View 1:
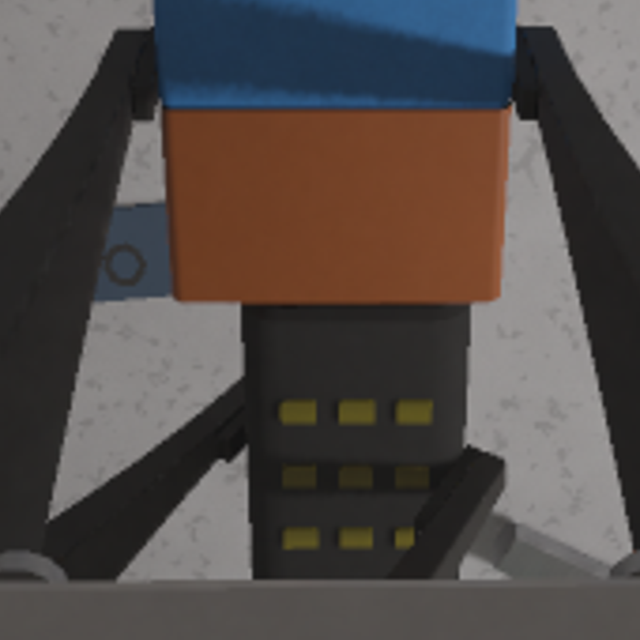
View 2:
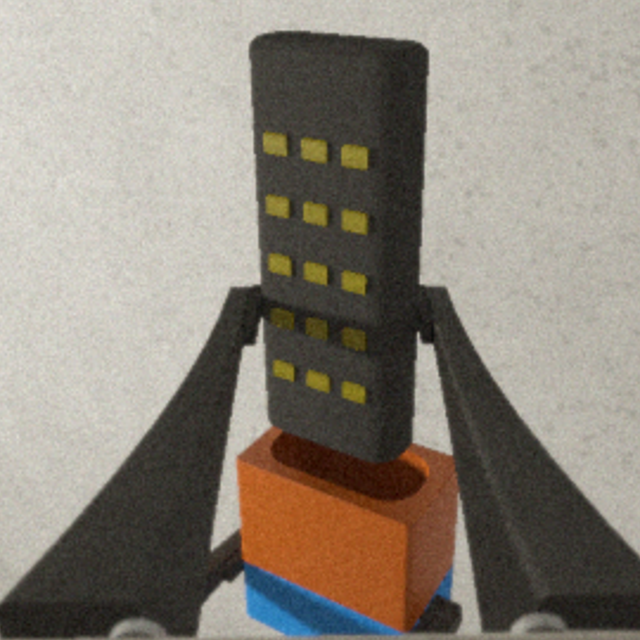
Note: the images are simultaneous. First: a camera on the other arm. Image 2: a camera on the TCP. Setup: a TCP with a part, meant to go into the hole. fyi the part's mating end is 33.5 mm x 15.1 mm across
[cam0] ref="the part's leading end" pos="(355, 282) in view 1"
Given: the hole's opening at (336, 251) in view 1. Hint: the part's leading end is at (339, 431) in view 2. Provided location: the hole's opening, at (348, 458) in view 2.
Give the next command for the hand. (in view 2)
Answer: Move the part 2.0 mm right and 2.1 mm towards the camera. Then guide it straight in.
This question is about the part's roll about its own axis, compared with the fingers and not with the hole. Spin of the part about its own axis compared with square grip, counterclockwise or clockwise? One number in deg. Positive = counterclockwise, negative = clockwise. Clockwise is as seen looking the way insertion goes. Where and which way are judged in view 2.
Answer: -31
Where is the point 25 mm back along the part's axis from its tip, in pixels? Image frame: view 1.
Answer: (355, 419)
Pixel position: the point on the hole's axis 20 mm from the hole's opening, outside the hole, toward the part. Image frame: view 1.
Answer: (336, 365)
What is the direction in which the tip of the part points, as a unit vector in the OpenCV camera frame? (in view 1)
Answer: [0.00, -0.92, -0.40]
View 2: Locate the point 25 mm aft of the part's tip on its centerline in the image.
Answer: (338, 330)
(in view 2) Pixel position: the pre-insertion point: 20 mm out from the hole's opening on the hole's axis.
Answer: (348, 381)
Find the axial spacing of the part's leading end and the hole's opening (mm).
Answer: 5.8
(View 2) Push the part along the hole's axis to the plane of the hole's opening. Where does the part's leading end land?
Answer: (339, 452)
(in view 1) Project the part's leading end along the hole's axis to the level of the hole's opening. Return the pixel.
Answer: (355, 248)
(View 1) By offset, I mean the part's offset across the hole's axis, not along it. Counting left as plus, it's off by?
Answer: -2.8 mm
